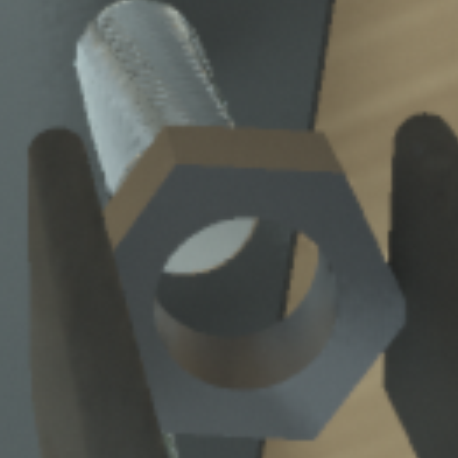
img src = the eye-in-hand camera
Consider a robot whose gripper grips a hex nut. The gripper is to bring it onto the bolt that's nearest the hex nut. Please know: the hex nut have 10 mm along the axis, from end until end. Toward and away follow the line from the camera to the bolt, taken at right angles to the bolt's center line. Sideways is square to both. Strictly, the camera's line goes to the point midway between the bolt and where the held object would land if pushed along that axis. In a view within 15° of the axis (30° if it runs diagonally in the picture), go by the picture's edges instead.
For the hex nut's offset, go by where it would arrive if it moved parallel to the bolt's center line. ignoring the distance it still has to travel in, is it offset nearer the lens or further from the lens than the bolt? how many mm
nearer the lens, 2.0 mm
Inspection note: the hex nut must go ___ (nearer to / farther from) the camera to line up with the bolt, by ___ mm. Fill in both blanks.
Farther from, 2.0 mm
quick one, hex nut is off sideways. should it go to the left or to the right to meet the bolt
to the left
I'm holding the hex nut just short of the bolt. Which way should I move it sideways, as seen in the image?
Left.
